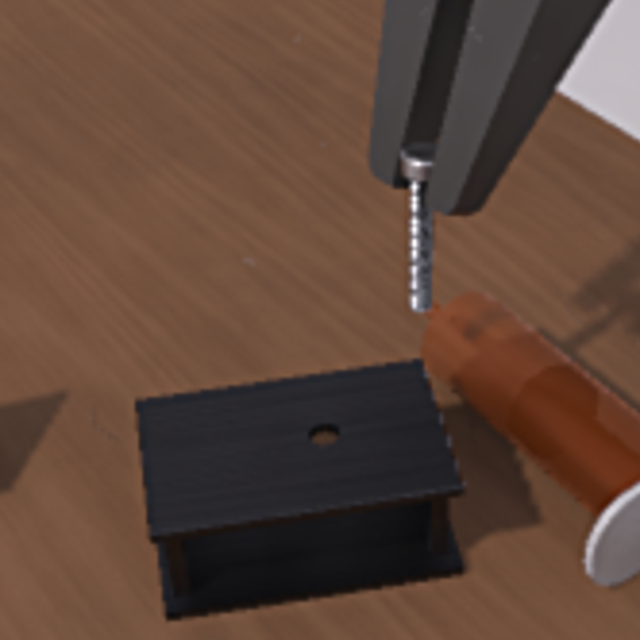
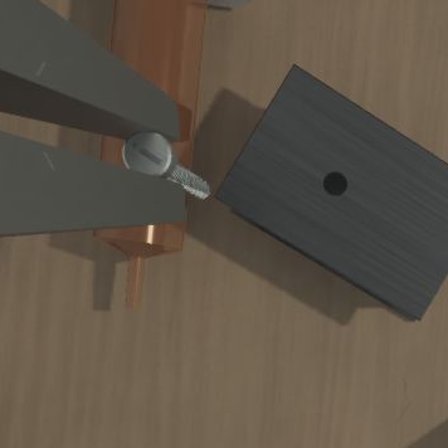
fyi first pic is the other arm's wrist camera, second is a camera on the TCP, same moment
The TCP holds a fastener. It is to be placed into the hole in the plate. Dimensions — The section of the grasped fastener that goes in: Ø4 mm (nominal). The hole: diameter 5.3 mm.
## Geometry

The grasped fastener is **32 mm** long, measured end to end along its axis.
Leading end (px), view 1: (420, 306)
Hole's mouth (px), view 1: (324, 433)
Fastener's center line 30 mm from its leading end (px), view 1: (423, 160)
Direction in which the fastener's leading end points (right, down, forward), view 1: [-0.01, 0.80, 0.59]
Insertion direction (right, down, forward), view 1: [0.03, 0.78, 0.62]
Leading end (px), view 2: (200, 189)
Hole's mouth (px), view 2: (335, 183)
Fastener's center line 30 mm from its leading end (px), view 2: (149, 156)
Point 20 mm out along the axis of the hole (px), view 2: (331, 164)
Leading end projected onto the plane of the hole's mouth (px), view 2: (211, 199)
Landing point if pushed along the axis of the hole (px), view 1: (421, 354)
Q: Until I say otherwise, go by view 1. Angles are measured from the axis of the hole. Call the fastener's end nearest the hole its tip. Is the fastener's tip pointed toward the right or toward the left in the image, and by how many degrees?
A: Toward the left, 2°
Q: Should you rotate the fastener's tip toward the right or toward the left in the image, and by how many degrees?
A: Toward the right, 2°
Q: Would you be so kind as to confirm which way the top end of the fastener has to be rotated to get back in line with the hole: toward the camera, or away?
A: Toward
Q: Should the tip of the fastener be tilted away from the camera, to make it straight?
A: Yes
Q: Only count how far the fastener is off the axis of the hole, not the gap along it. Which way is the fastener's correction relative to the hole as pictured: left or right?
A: Left
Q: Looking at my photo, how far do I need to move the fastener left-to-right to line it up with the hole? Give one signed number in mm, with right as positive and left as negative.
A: -18 mm
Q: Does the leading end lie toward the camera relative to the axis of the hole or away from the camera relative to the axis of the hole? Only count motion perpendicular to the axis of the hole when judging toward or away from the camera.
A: Away
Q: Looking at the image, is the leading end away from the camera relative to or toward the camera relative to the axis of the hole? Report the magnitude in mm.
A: Away, 20 mm
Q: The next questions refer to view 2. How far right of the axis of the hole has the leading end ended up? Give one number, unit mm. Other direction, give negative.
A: -27
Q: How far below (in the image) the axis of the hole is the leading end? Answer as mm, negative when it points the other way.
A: 4
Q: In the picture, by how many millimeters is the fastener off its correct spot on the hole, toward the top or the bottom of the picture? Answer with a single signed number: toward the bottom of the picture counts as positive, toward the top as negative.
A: +4 mm
